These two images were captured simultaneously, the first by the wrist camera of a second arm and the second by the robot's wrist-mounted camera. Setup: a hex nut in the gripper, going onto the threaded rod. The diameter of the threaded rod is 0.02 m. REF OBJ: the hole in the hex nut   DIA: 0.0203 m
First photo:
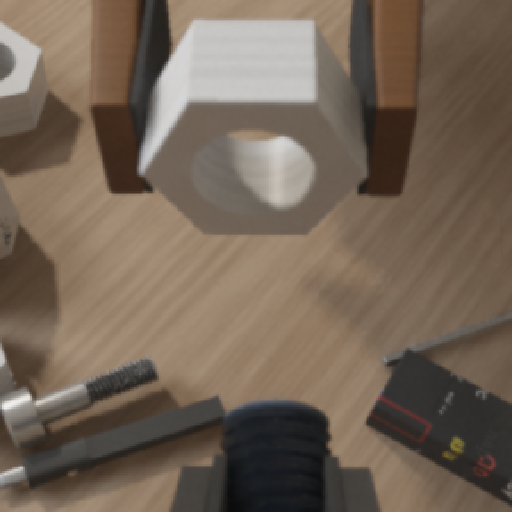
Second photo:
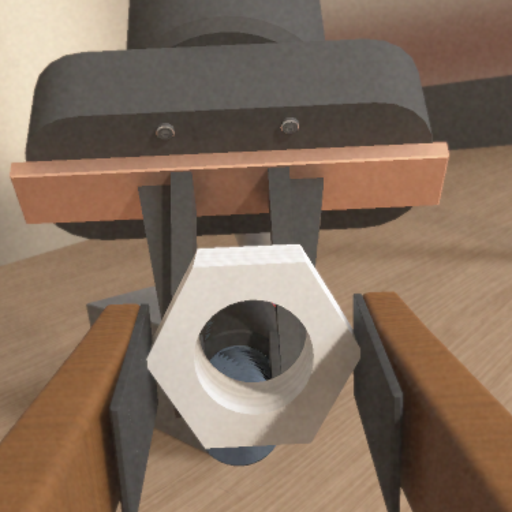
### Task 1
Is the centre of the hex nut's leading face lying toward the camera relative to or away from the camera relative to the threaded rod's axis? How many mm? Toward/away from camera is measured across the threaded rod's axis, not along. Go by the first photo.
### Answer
toward, 31.1 mm
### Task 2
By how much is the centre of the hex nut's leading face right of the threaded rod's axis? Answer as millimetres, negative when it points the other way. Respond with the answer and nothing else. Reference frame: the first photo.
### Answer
-4.7
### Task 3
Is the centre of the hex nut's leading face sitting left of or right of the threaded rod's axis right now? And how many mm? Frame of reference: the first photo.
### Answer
left, 4.7 mm
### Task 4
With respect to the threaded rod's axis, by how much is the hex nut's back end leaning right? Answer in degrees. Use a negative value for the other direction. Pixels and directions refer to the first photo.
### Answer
0
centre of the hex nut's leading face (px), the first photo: (253, 176)
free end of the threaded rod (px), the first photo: (276, 421)
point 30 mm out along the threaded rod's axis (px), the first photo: (277, 281)
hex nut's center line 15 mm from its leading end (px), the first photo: (255, 107)
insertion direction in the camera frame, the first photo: [-0.01, 0.89, -0.46]
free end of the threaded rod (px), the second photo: (239, 428)
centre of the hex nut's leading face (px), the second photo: (252, 331)
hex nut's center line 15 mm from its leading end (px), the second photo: (253, 354)
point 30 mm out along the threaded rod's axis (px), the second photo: (238, 485)
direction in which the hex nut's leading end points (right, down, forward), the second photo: [-0.02, -0.31, 0.95]
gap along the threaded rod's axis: 29.4 mm
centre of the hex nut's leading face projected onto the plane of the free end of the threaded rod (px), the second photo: (250, 295)
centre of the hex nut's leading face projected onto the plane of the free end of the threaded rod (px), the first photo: (248, 332)
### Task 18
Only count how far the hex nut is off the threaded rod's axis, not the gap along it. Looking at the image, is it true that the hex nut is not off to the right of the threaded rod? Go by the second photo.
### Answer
No
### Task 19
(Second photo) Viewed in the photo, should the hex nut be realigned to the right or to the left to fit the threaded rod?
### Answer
Left
